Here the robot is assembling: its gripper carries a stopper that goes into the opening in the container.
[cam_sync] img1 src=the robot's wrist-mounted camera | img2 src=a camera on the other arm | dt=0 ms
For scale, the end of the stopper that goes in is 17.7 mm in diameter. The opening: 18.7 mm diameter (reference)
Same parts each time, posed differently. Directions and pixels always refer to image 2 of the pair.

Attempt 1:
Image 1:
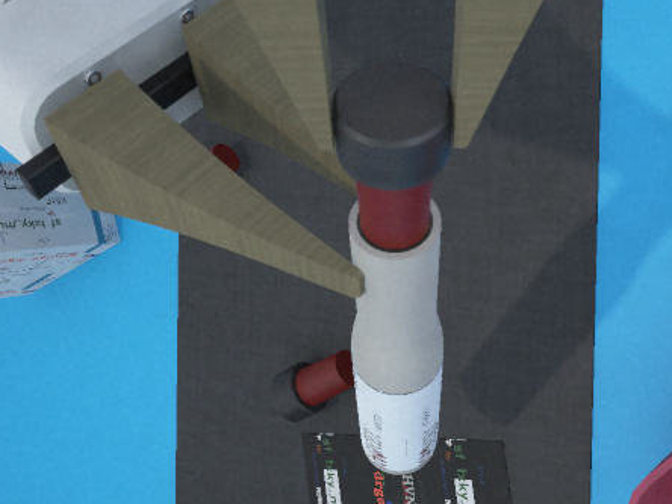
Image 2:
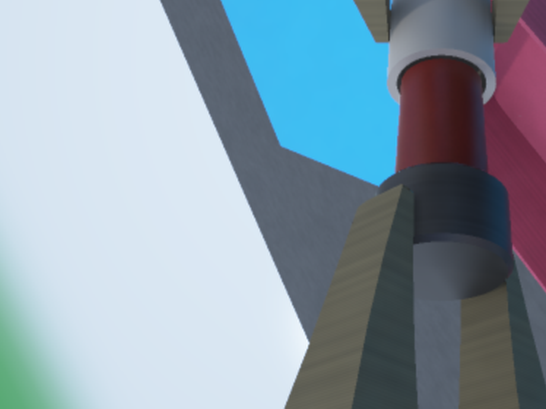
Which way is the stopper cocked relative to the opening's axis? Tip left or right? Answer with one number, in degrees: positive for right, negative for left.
0.0
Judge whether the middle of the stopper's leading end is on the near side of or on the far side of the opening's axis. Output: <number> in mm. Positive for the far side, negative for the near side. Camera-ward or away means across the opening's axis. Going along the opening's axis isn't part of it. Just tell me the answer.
0
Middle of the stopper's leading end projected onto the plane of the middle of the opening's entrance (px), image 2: (441, 84)

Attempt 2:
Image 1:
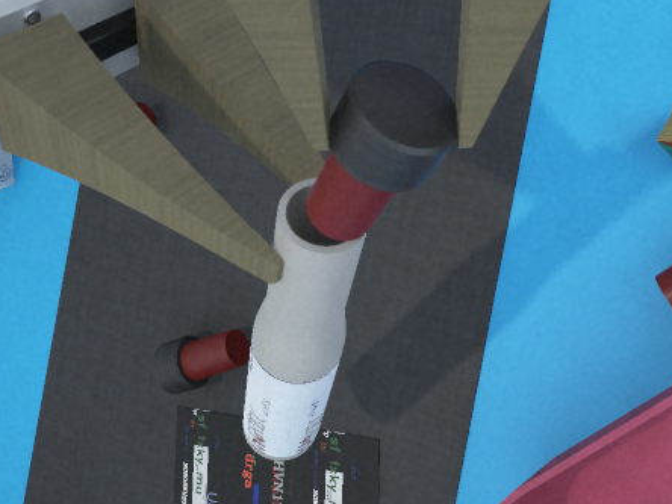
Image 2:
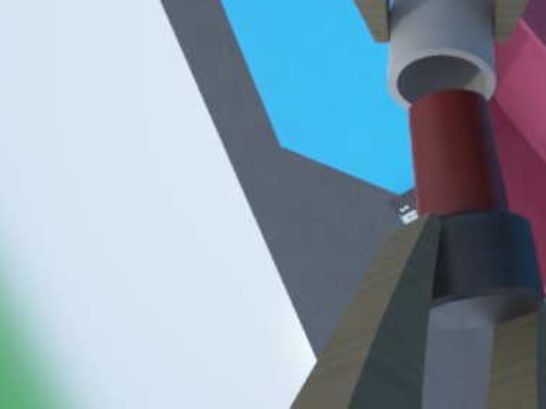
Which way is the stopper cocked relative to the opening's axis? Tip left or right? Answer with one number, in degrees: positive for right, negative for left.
-7.3
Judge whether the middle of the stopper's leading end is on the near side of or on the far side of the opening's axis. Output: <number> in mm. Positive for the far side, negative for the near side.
3
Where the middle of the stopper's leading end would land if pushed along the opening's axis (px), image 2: (447, 94)
